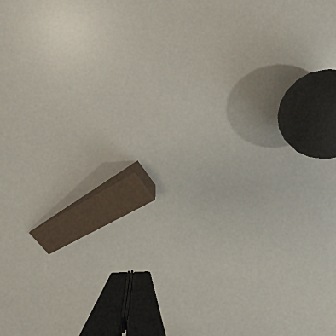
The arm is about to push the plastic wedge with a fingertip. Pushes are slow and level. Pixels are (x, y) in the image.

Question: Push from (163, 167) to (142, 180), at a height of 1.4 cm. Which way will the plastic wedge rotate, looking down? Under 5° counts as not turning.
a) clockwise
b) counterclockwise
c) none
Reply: c

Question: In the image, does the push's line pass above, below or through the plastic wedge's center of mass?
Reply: Through it

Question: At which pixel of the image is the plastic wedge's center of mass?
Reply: (104, 204)

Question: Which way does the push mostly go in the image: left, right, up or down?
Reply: left
